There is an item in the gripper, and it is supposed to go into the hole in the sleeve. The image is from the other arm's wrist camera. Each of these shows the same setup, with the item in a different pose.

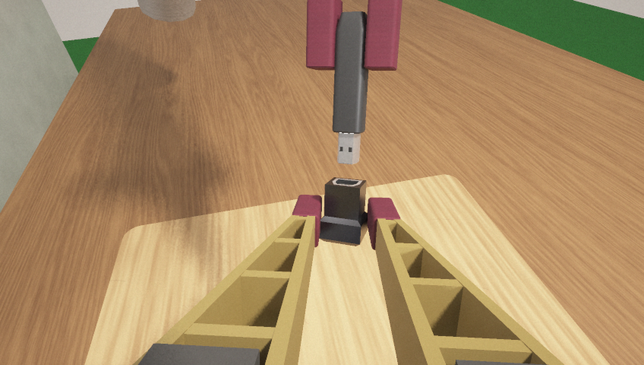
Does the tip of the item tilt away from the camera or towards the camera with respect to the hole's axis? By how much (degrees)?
0°

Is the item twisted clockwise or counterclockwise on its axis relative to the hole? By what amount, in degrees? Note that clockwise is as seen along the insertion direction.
0°

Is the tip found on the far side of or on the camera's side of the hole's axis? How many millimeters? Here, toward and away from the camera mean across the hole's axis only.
0.0 mm

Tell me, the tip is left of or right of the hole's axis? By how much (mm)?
0.0 mm
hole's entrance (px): (346, 182)
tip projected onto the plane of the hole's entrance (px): (346, 182)

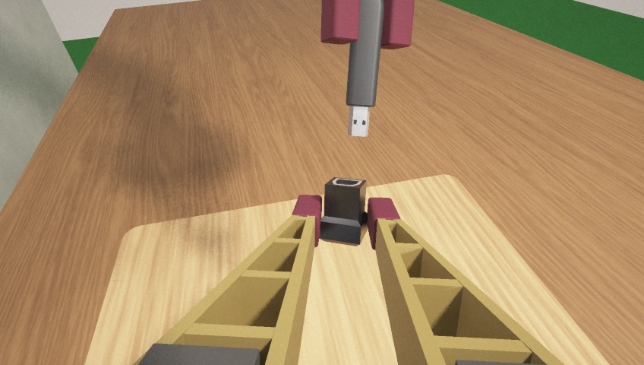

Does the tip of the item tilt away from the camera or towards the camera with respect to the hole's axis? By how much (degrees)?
0°

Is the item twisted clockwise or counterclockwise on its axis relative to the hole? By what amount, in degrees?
16° counterclockwise

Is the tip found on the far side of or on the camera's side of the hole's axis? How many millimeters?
8.5 mm to the far side

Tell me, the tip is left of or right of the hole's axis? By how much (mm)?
3.6 mm right
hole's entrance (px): (346, 182)
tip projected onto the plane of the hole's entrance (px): (355, 177)

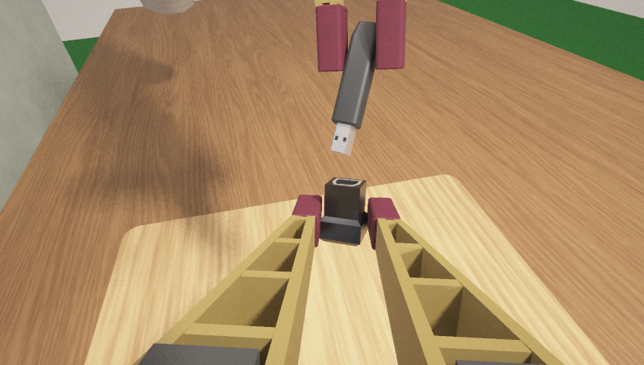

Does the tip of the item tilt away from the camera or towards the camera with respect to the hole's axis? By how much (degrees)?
13° towards

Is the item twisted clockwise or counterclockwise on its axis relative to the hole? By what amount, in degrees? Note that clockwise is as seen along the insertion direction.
0°

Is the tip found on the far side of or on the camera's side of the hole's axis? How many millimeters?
8.2 mm to the far side

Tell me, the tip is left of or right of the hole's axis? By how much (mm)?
3.4 mm left
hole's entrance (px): (346, 182)
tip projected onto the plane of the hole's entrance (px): (338, 177)

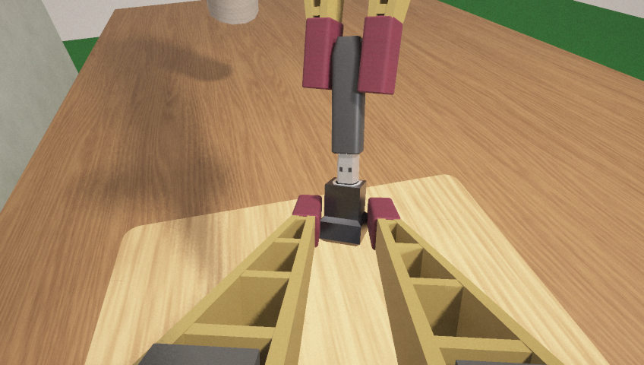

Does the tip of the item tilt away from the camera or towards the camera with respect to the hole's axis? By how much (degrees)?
0°

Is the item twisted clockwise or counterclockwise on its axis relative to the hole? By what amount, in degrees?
1° counterclockwise

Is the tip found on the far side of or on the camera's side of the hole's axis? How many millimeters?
0.1 mm to the camera's side

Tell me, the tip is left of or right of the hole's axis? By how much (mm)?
0.3 mm right
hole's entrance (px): (346, 182)
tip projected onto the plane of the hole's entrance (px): (347, 182)

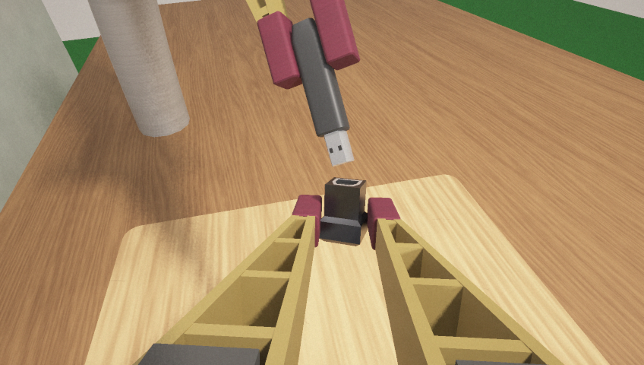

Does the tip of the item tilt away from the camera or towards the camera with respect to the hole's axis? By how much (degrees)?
13° towards

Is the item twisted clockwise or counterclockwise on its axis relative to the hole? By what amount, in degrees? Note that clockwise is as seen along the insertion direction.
0°

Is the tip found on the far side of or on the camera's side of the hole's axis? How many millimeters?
7.2 mm to the camera's side

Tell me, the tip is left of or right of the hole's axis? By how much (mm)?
1.9 mm left
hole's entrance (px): (346, 182)
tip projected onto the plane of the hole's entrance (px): (341, 186)

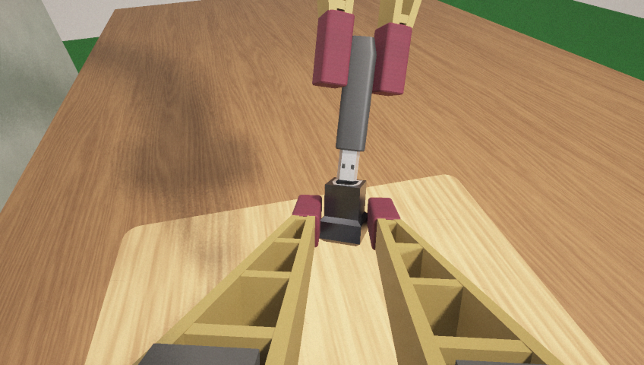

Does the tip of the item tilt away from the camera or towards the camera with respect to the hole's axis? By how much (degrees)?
5° towards

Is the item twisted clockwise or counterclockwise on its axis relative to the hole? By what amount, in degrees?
12° counterclockwise

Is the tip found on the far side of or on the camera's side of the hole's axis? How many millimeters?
0.3 mm to the far side

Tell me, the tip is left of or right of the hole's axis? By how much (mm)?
0.0 mm
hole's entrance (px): (346, 182)
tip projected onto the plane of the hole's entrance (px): (346, 182)

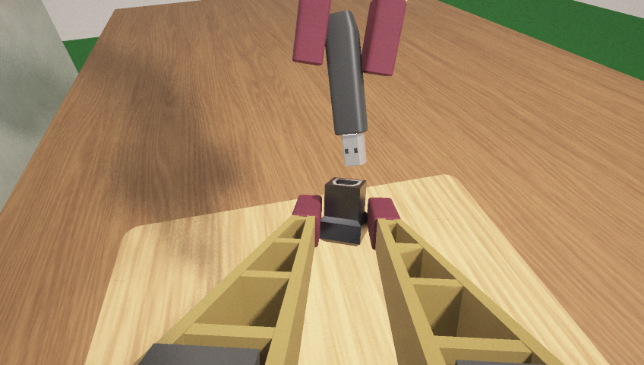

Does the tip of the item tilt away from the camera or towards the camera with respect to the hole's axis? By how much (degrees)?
2° towards

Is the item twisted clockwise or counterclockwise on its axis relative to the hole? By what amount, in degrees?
0°

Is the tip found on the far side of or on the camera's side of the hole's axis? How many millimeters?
3.5 mm to the camera's side

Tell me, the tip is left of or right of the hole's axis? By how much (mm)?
2.9 mm right
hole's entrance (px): (346, 182)
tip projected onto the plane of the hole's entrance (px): (353, 184)

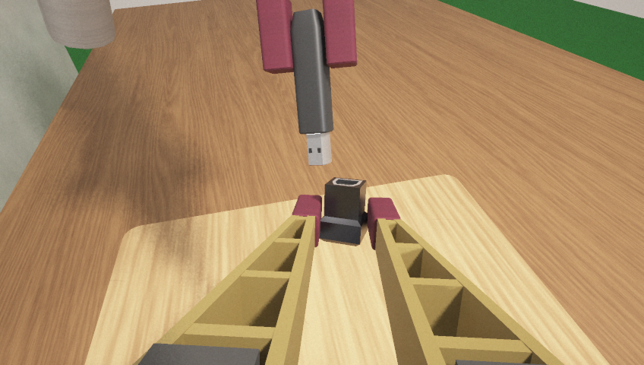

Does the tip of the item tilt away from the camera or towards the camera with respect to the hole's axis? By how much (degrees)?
2° towards

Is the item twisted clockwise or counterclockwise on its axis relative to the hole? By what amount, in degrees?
1° clockwise

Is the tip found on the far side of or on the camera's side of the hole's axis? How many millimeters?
4.3 mm to the camera's side

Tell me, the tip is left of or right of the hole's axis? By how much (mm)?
11.0 mm left
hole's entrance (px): (346, 182)
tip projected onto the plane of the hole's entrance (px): (318, 183)
